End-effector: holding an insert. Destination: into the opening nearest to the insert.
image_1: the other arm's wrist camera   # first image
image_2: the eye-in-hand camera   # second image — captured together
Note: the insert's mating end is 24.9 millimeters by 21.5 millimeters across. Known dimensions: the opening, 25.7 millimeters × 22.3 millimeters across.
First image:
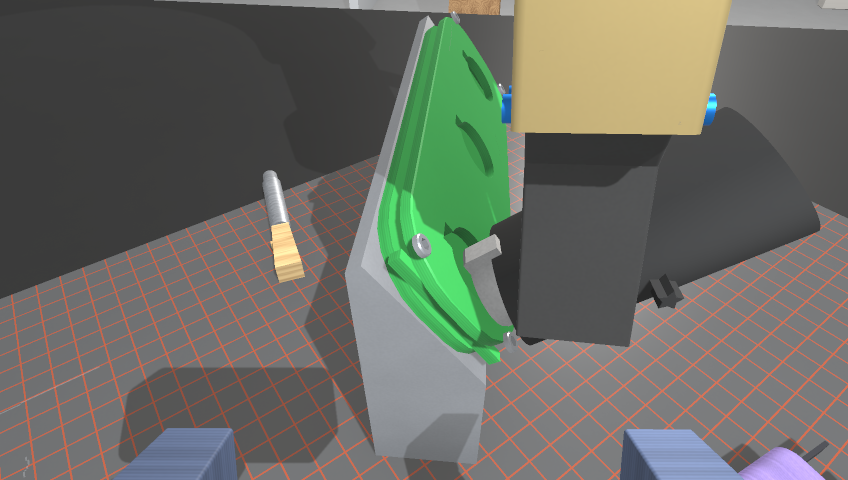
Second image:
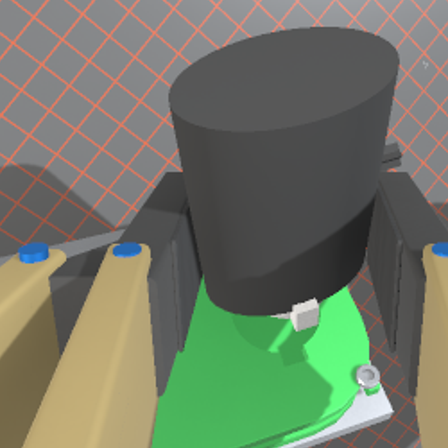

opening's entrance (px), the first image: [474, 264]
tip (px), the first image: [489, 290]
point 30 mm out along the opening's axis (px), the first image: [577, 220]
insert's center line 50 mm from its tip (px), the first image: [674, 205]
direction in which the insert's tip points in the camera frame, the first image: [-0.82, 0.43, 0.37]
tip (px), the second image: [286, 282]
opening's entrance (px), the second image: [276, 310]
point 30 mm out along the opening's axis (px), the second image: [287, 241]
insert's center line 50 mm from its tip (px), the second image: [286, 152]
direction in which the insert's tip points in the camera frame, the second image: [0.00, 0.61, 0.79]
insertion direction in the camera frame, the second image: [-0.09, 0.63, 0.77]
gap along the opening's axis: 1.1 mm
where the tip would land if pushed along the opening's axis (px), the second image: [286, 284]
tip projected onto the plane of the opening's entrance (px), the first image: [486, 291]
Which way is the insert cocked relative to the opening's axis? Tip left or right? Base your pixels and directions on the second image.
right
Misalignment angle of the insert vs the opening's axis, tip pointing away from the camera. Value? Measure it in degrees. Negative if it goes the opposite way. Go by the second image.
+2
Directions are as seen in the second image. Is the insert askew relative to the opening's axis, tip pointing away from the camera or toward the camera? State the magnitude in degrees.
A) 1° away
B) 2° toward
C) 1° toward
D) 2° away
D
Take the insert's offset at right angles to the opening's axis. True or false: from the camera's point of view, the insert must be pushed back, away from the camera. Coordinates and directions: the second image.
False
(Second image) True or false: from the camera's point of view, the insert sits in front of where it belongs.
False
